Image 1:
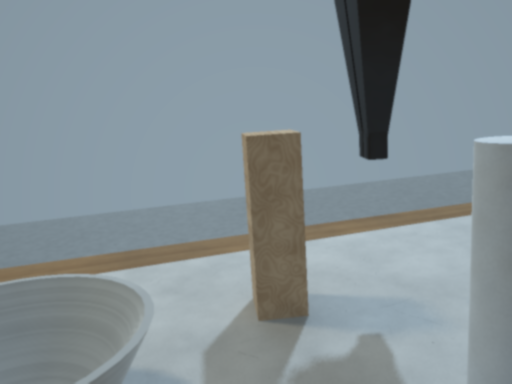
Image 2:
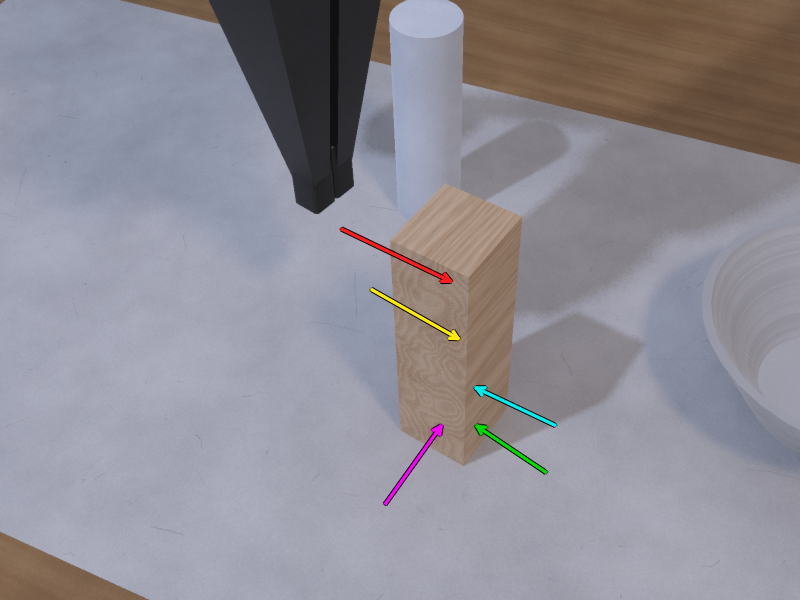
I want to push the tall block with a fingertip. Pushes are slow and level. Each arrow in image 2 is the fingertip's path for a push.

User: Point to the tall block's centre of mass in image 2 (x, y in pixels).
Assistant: (455, 334)

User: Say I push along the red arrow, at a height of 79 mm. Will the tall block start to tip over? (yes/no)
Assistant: yes
